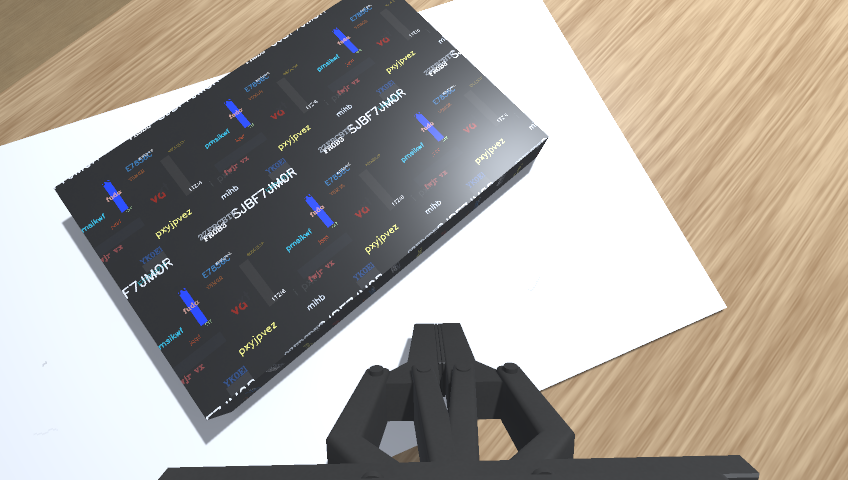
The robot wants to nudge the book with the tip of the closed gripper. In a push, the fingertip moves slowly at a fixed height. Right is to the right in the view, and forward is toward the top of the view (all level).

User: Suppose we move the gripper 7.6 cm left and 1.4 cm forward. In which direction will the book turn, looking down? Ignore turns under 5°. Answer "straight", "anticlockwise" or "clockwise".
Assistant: clockwise

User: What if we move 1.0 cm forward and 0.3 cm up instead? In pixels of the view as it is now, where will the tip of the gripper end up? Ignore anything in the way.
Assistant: (437, 313)

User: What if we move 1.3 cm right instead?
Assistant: (468, 337)

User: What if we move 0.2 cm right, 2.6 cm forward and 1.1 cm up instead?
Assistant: (443, 274)
